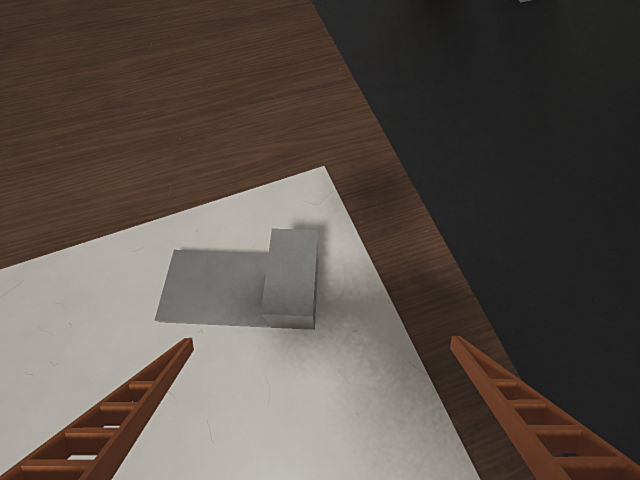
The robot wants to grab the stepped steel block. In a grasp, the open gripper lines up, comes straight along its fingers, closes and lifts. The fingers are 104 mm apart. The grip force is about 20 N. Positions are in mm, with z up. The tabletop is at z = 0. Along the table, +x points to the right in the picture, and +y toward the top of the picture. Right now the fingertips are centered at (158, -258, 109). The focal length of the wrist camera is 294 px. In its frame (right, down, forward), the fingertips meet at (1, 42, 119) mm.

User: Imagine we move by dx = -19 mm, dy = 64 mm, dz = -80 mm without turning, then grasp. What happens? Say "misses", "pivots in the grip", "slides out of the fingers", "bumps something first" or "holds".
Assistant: holds

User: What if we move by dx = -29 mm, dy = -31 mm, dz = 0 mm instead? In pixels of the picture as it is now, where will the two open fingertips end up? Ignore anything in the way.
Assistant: (97, 435) and (386, 433)

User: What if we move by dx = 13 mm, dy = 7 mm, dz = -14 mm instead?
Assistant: (236, 331) and (465, 329)

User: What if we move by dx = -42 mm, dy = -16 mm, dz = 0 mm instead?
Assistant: (75, 387) and (347, 386)

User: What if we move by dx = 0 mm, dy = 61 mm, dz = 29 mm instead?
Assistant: (190, 176) and (451, 174)

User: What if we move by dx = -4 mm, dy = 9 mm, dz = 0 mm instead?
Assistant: (188, 320) and (438, 319)

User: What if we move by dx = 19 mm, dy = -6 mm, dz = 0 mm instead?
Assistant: (237, 358) and (501, 356)

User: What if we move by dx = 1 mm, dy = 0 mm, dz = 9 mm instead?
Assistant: (187, 341) and (463, 339)
